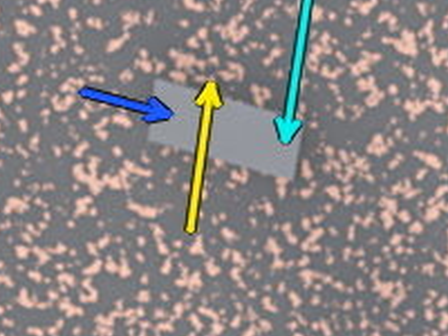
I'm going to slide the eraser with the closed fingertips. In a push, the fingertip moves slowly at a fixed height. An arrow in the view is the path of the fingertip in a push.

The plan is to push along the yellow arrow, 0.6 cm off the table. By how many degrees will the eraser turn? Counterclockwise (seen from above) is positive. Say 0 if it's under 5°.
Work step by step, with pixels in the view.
The push goes from (190, 230) to (211, 85).
In the view, it goes mostly up.
The center of mass is at (230, 131).
The push's line passes left of the center of mass.
Pushing up, left of the center of mass, turns it clockwise.
Answer: -57
